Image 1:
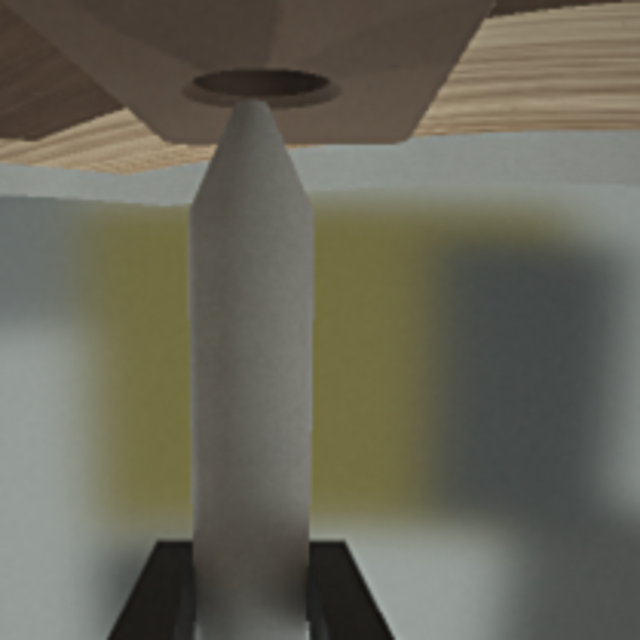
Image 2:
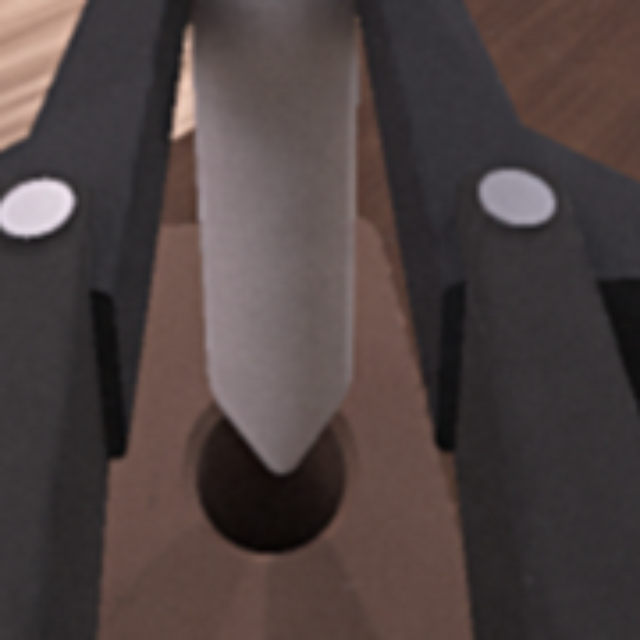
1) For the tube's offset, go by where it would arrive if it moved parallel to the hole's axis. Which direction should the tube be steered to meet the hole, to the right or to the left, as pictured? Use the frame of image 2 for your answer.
It should be steered to the left.

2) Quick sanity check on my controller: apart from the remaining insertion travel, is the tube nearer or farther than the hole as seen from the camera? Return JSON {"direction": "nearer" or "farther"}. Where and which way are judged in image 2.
{"direction": "nearer"}
